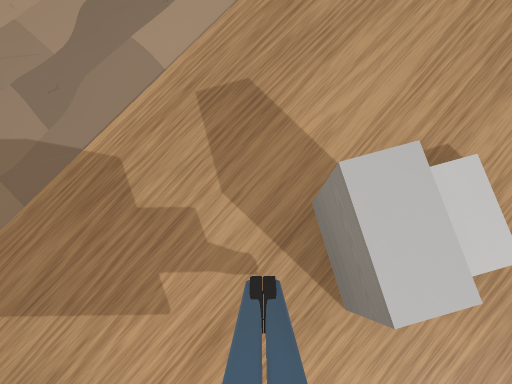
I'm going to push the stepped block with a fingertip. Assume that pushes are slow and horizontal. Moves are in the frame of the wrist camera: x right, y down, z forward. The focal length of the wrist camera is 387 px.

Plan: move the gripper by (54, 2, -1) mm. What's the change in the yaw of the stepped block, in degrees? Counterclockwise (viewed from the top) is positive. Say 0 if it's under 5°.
28

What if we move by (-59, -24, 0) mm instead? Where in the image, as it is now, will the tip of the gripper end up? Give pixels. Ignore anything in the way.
(135, 232)

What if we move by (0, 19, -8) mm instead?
(263, 329)

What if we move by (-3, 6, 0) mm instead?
(256, 296)
